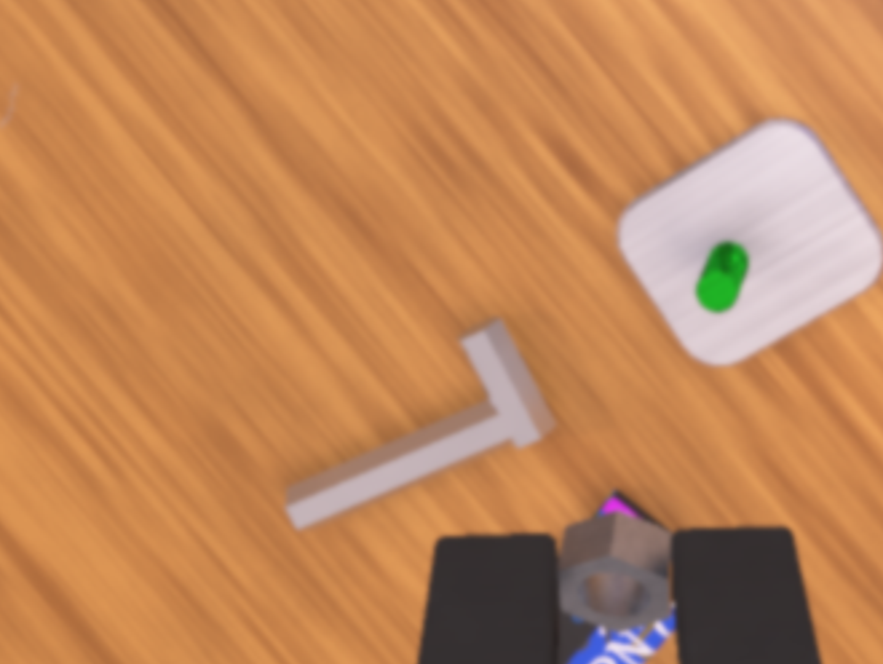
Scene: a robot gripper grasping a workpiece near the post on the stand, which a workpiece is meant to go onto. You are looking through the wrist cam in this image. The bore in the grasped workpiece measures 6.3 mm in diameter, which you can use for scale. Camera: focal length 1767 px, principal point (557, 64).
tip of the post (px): (716, 292)
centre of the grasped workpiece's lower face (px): (620, 546)
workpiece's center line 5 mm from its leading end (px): (614, 594)
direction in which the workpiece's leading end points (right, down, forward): [0.14, -0.61, 0.78]
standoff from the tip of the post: 81.2 mm
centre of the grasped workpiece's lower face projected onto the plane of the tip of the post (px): (726, 273)
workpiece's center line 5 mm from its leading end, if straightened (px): (610, 573)
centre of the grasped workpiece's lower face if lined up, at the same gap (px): (605, 575)
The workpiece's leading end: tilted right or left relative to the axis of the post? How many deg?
left, 11 degrees
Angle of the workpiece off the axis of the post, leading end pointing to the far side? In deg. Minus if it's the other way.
-24
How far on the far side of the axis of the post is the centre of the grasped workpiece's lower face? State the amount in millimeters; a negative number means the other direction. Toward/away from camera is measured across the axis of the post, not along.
-3.1
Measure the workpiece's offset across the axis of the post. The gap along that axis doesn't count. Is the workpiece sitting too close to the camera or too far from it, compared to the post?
Too close
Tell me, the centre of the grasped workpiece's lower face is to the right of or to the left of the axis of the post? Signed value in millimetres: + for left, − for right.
-0.3
